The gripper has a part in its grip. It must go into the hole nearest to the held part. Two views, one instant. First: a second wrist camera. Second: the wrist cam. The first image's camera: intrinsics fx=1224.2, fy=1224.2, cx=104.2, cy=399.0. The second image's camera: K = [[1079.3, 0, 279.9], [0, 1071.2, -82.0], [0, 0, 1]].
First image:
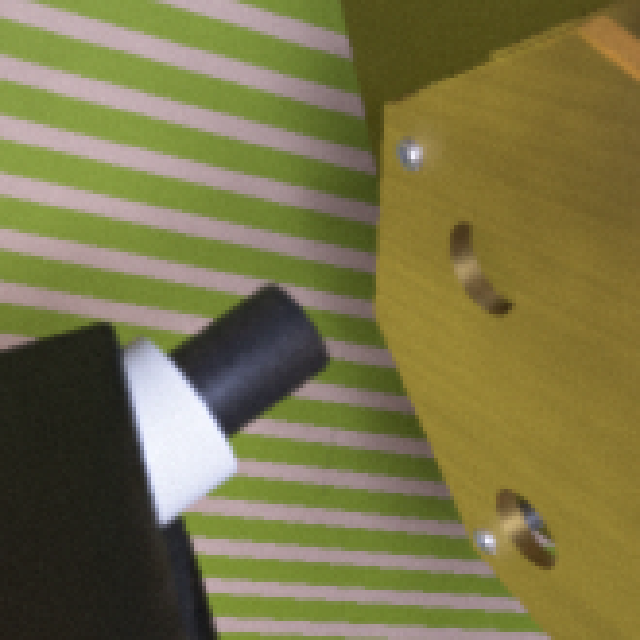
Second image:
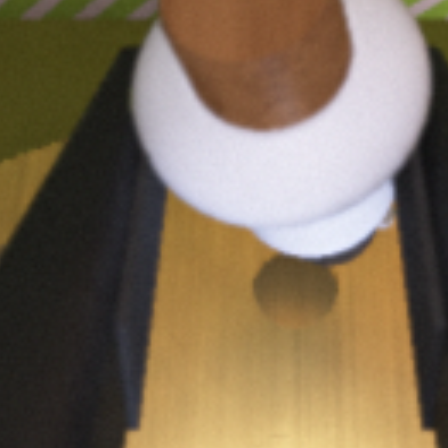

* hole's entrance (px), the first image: (480, 269)
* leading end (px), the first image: (298, 324)
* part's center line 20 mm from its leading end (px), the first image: (170, 415)
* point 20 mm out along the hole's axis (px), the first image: (352, 335)
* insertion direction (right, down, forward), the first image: [0.88, -0.44, 0.17]
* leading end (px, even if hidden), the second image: (330, 219)
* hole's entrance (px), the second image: (295, 284)
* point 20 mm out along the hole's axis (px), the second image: (297, 241)
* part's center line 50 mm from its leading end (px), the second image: (270, 56)
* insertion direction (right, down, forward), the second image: [0.00, 0.59, 0.81]
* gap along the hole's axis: 26.5 mm
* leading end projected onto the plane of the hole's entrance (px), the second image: (324, 279)
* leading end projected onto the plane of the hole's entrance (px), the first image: (471, 237)
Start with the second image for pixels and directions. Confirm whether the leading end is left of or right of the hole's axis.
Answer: right
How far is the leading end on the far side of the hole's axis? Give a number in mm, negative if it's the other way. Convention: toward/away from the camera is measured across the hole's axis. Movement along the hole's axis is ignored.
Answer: 1.2
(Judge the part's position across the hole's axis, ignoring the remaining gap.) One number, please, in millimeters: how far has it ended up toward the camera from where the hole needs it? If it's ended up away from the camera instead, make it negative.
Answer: -1.2 mm
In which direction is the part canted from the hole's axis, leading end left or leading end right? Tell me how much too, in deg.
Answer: right, 9°
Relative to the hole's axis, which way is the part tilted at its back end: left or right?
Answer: left
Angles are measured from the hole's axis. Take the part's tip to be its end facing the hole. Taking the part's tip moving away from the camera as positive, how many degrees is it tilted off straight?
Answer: 2°
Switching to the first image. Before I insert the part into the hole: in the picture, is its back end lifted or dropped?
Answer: Dropped
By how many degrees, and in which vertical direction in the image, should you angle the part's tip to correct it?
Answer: 8° down
